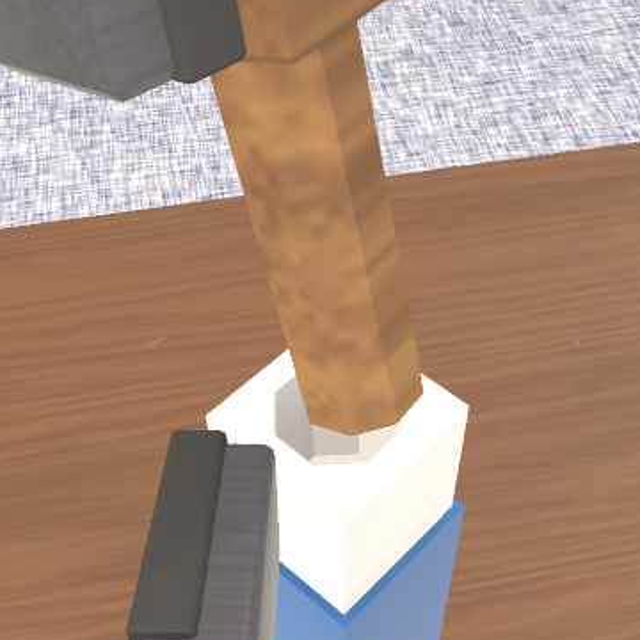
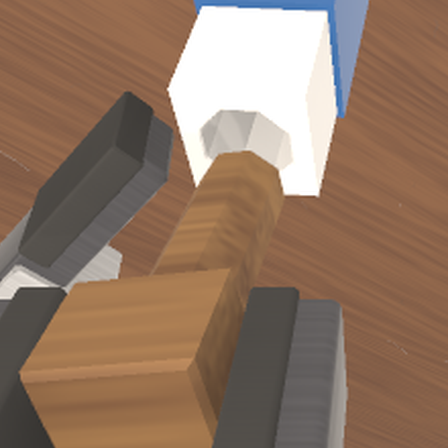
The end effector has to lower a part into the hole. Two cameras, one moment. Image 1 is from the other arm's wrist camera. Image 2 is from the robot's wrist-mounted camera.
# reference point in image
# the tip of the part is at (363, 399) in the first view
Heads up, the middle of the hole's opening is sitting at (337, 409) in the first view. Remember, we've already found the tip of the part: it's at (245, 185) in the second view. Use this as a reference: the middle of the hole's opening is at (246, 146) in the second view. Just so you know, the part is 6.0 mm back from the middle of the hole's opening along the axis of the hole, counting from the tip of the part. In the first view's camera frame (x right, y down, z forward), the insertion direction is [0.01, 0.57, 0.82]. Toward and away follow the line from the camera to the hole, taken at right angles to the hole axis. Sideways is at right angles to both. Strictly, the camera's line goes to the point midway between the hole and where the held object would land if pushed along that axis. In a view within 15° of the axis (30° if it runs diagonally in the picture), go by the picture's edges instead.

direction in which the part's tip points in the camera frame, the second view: [0.05, -0.58, 0.82]
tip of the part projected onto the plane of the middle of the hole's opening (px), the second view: (251, 164)
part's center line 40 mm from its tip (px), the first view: (293, 100)
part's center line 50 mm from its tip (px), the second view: (174, 342)

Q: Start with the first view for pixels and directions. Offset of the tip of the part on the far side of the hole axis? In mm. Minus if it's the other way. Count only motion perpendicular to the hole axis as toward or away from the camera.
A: -2.9

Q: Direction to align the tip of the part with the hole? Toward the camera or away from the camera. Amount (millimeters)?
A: away, 2.9 mm
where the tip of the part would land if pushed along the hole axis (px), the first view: (363, 426)
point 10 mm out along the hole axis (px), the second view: (235, 183)

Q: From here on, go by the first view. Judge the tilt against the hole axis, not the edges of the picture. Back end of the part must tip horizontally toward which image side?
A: Right

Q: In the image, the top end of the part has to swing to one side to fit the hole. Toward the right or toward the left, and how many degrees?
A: Toward the right, 11°
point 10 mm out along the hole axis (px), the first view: (336, 361)

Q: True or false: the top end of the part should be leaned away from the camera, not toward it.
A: False

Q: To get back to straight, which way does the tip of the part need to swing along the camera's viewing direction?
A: Away from the camera
